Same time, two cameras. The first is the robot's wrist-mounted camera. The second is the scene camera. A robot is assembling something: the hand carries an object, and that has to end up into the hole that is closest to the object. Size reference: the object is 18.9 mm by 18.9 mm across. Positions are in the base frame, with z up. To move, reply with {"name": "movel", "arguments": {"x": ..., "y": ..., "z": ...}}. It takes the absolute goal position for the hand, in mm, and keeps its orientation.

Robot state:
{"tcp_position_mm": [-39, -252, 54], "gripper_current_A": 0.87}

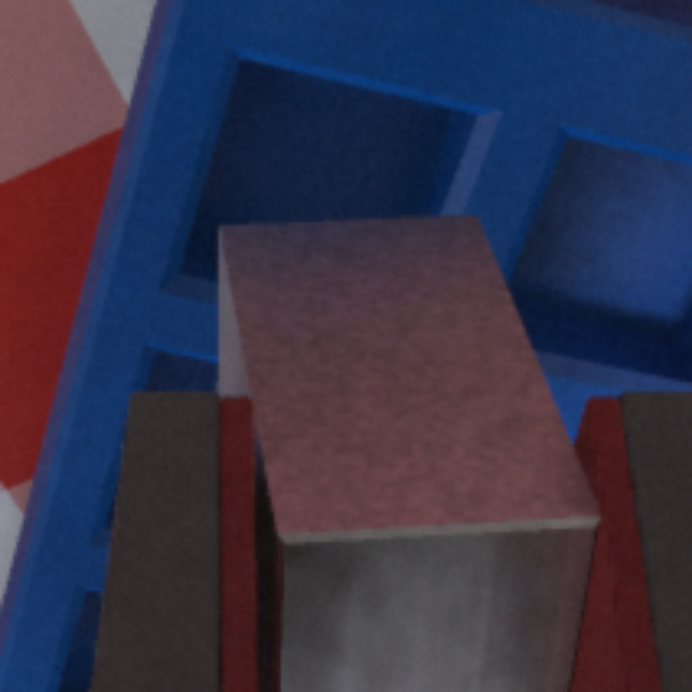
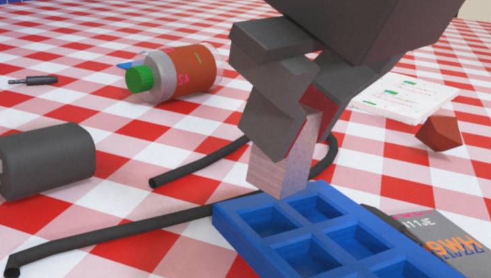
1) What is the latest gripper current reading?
0.87 A
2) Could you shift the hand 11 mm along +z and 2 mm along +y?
{"name": "movel", "arguments": {"x": -39, "y": -250, "z": 65}}
